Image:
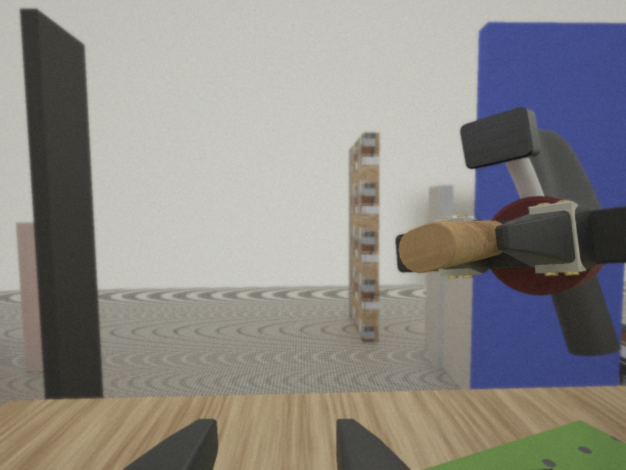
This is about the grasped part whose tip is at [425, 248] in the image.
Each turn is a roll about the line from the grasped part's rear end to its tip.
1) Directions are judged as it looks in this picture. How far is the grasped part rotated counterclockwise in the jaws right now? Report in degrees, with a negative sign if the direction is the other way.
13
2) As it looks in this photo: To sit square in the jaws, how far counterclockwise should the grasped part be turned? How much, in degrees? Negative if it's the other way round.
-13
